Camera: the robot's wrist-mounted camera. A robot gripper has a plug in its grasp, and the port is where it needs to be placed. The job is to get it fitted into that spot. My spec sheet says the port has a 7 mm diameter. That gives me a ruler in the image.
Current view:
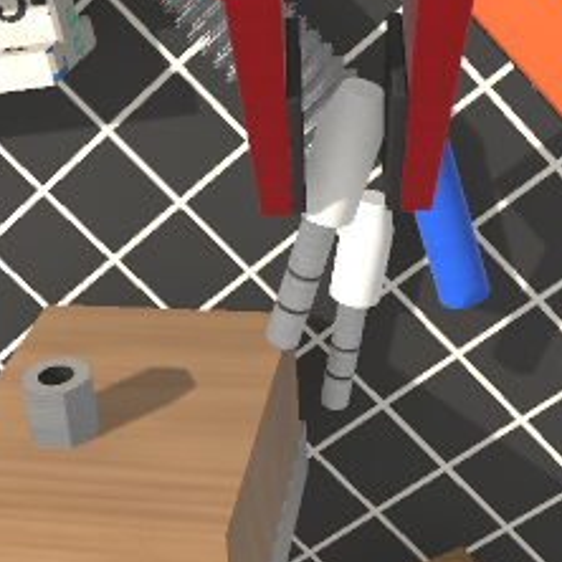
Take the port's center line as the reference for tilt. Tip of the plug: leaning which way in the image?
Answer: Left

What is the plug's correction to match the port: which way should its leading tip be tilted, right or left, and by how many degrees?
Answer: Right, 17 degrees

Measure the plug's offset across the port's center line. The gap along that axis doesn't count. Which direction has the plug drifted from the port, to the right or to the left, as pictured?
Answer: It has drifted to the right.

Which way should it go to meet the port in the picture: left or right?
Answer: Left

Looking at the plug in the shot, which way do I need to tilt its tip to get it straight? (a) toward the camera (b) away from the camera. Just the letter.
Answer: a

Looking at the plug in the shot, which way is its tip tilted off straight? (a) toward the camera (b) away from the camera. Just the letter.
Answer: b

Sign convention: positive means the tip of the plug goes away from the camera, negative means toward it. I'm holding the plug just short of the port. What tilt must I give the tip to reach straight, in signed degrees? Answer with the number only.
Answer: -9
